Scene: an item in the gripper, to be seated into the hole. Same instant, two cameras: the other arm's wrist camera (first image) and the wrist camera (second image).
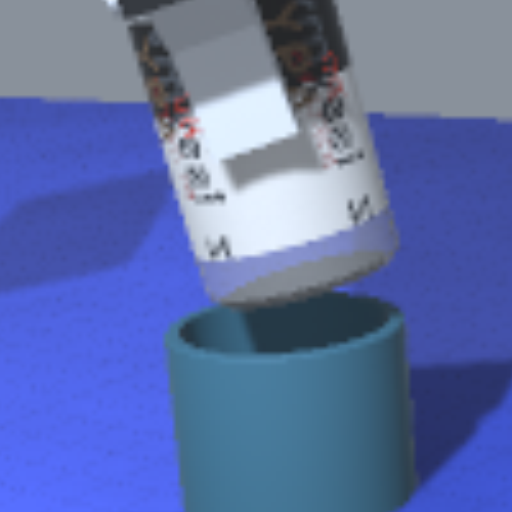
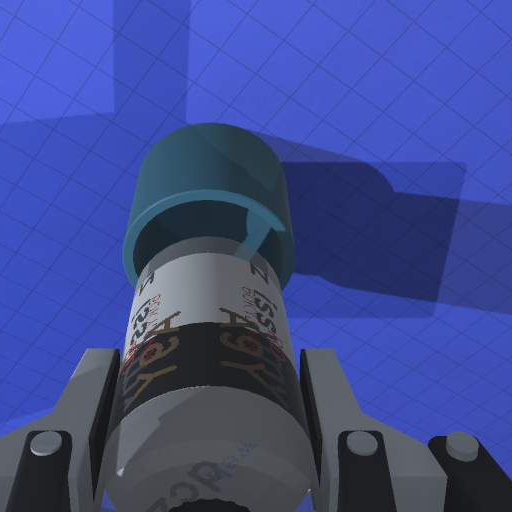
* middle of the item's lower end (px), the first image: (306, 279)
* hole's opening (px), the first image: (284, 322)
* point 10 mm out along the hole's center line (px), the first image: (279, 268)
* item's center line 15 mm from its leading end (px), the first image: (283, 197)
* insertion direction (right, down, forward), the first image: [0.07, 0.95, 0.29]
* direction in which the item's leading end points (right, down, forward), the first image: [0.26, 0.93, 0.25]
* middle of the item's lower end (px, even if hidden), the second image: (208, 296)
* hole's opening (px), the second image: (208, 261)
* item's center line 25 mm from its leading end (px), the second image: (208, 366)
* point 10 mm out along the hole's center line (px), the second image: (207, 290)
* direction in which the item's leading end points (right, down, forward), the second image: [-0.03, -0.35, 0.93]
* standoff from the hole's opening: 7.7 mm
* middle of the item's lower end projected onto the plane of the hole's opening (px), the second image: (209, 274)
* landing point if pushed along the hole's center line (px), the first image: (309, 321)

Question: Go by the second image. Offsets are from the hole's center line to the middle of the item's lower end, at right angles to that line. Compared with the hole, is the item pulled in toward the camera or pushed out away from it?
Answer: Pushed out

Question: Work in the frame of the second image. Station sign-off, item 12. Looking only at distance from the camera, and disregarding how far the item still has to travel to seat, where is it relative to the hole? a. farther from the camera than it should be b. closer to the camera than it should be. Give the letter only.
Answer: a

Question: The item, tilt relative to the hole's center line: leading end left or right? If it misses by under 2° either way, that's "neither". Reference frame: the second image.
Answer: neither

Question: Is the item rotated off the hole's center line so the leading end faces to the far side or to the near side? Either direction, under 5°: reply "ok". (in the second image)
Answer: far side

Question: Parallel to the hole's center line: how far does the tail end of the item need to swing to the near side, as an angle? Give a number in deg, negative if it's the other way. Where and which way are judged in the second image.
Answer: -11
